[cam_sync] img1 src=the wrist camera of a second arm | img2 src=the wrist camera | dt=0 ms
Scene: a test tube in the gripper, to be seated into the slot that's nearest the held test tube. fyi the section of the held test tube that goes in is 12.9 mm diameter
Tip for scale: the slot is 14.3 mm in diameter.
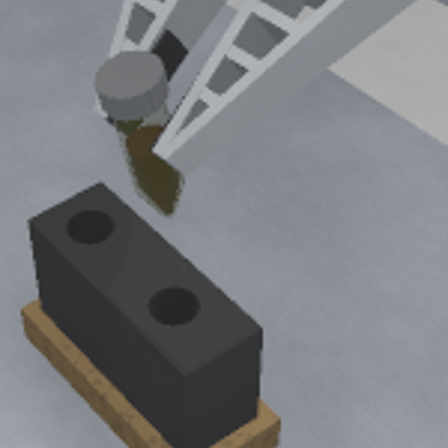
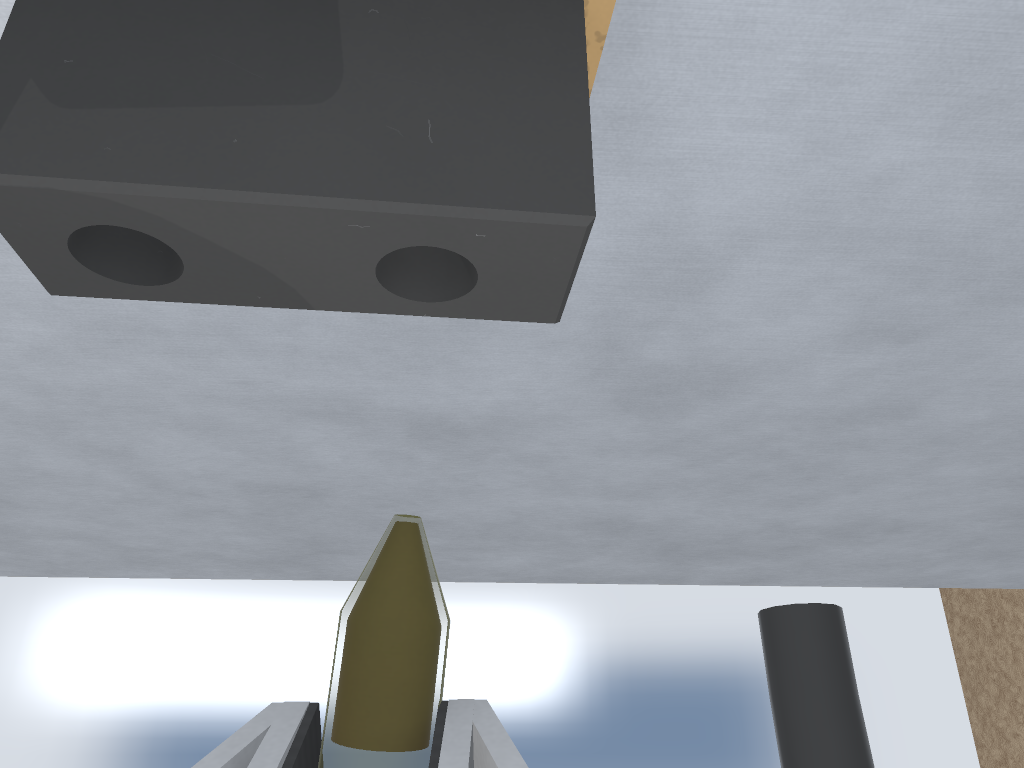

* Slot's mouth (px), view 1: (174, 306)
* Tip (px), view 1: (168, 213)
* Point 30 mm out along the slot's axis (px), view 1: (172, 226)
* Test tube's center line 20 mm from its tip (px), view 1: (152, 156)
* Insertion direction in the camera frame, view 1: [0.03, 0.62, 0.78]
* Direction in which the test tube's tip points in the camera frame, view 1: [0.21, 0.57, 0.79]
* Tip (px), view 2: (407, 516)
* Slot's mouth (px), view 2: (426, 275)
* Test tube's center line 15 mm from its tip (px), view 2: (392, 645)
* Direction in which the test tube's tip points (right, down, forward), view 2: [0.09, -0.96, 0.27]
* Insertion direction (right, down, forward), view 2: [0.00, -0.91, 0.42]
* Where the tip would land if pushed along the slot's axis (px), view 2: (421, 277)
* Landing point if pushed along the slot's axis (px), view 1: (171, 305)
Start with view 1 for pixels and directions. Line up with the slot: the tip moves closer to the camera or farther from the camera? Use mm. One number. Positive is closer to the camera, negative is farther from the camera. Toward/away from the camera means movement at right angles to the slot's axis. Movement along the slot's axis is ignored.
+0.4
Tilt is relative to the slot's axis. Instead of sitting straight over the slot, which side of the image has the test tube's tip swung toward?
Right
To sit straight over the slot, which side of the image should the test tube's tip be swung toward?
Left
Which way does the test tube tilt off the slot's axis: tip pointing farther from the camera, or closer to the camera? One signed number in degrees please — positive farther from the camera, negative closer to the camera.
+3
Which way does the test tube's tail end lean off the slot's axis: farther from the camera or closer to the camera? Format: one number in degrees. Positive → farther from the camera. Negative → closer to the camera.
-3
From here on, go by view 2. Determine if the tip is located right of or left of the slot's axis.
Left
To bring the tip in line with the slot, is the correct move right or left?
Right
